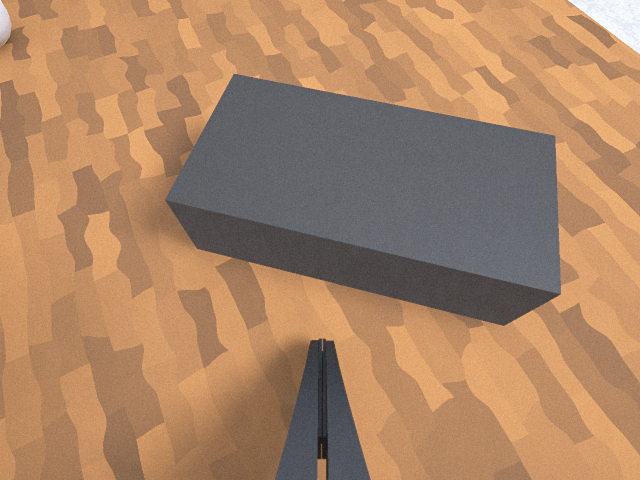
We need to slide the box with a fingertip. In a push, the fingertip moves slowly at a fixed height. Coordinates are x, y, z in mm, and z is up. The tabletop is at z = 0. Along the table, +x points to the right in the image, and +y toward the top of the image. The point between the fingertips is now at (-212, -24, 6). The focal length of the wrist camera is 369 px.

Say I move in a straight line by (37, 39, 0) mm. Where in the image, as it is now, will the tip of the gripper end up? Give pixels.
(419, 243)

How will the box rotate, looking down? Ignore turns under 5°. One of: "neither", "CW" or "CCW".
CCW
